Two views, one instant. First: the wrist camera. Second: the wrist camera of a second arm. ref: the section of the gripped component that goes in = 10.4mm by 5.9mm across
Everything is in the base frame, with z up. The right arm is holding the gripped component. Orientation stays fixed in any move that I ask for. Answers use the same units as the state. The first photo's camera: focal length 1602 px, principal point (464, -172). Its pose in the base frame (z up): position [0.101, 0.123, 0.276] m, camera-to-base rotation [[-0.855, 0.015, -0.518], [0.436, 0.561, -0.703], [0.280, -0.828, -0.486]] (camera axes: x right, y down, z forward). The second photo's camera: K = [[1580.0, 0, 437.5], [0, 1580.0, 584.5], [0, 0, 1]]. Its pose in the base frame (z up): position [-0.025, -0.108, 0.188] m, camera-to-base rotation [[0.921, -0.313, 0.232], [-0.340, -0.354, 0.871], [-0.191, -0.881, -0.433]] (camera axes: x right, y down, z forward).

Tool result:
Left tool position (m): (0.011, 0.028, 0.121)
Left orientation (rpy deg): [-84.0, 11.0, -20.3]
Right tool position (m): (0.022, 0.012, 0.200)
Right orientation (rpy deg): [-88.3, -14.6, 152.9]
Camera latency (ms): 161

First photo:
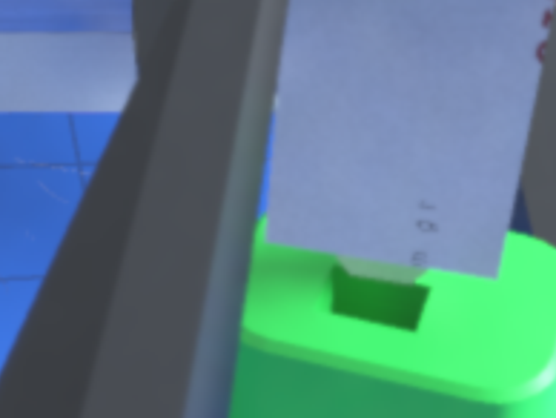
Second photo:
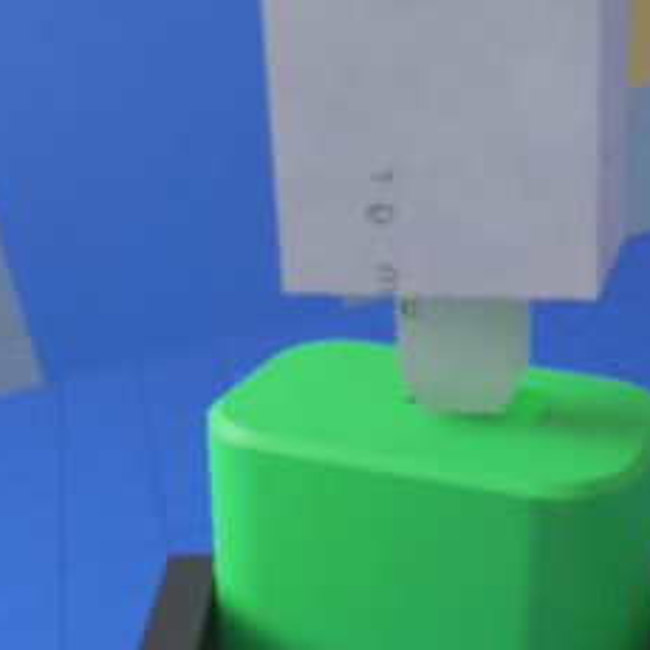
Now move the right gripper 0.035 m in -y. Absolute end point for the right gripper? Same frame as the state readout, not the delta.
(0.022, -0.023, 0.200)
